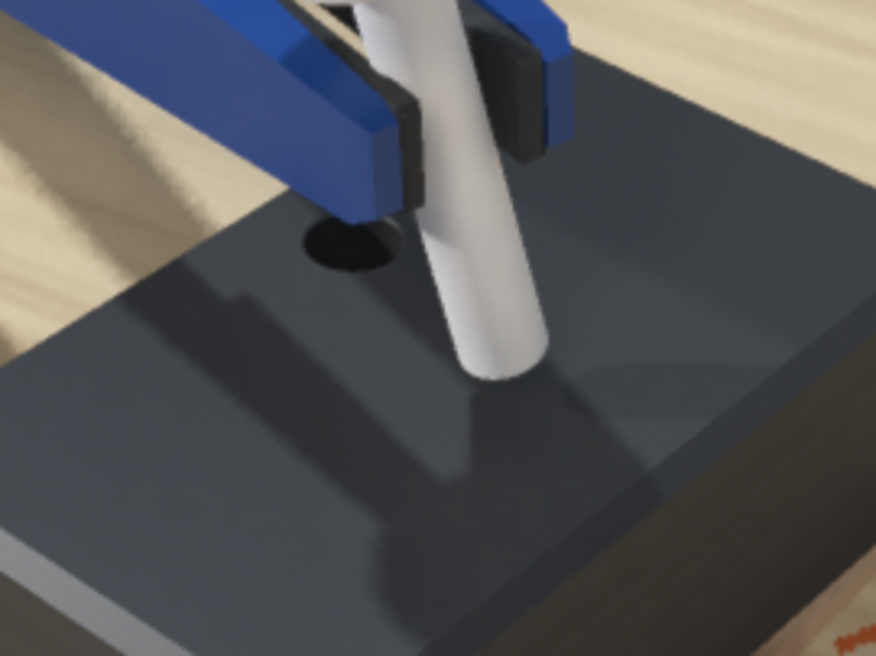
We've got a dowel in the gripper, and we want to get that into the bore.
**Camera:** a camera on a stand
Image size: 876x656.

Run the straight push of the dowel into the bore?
Not yet. Swing the dowel's back end 13° to the right and 7° away from the viewer, pivoting on its tip. Shift the dowel 11.0 mm to the left and 18.3 mm away from the viewer. Then guide it straight in.

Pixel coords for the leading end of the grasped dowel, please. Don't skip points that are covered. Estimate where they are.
(503, 345)

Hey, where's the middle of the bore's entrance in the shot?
(353, 240)

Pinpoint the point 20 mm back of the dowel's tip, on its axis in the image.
(442, 136)

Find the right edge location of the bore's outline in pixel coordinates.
(403, 241)

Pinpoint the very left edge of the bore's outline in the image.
(303, 240)

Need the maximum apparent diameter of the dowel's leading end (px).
91

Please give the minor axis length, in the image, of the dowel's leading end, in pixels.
64

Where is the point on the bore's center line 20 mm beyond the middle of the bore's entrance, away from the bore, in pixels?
(351, 17)

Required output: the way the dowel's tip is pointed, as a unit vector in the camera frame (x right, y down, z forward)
[0.20, 0.75, 0.63]

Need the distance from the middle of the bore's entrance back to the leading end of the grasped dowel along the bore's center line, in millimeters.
4.3

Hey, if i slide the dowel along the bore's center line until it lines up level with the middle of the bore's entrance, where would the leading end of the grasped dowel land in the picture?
(501, 393)

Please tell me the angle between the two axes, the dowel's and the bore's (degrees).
15
